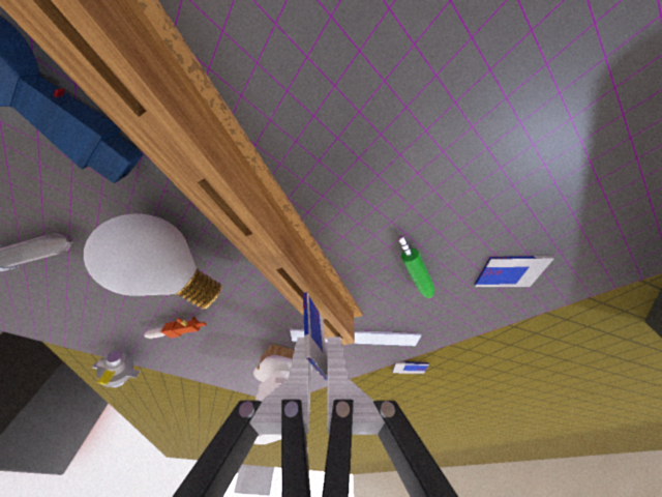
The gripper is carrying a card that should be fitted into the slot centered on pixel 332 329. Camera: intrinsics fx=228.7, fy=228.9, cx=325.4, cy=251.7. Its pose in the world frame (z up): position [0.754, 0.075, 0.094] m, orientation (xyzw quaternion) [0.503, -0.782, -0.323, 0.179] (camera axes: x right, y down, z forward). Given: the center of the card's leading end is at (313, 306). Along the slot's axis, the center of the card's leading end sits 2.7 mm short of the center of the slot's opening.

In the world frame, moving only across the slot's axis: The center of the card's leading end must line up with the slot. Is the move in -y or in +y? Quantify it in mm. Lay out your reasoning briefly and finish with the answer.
Move right ≈ 11.6 mm, along [-0.46, -0.89, 0.00]
Move away from the camera ≈ 28.1 mm, along [-0.89, 0.46, 0.00]
y: 11.6 × -0.89 + 28.1 × 0.46 = 2.6 mm
Final answer: +y, 2.6 mm
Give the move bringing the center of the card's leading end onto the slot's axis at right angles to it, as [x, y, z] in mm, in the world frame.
[-30.3, 2.8, 0.0]
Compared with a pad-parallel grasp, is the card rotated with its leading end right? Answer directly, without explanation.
no
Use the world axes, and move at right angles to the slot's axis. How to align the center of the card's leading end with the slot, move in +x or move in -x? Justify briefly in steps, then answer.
Move right ≈ 11.6 mm, along [-0.46, -0.89, 0.00]
Move away from the camera ≈ 28.1 mm, along [-0.89, 0.46, 0.00]
x: 11.6 × -0.46 + 28.1 × -0.89 = -30.3 mm
Final answer: -x
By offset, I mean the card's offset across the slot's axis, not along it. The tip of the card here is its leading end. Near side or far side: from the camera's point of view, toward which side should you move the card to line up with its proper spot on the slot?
Far side
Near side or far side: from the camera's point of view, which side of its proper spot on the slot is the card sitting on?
Near side
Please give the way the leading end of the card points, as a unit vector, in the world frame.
[0.00, 0.16, -0.99]
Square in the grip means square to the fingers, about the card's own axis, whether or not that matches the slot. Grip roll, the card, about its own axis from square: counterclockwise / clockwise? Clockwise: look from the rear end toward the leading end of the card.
counterclockwise
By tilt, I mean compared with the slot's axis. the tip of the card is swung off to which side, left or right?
left
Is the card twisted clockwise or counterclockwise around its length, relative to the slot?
clockwise
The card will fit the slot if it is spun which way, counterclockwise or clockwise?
counterclockwise
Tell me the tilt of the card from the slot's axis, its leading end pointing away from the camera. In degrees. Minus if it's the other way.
+4
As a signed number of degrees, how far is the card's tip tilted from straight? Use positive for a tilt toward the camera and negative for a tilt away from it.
-4°
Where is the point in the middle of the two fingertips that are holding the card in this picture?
(319, 346)
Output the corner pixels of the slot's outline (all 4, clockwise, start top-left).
(321, 319), (326, 318), (343, 338), (338, 339)
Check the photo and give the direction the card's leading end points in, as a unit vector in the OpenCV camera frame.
[-0.10, -0.63, 0.77]
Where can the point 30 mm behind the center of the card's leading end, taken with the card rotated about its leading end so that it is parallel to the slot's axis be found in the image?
(307, 367)
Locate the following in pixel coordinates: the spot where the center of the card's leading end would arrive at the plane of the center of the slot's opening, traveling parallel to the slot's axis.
(314, 301)
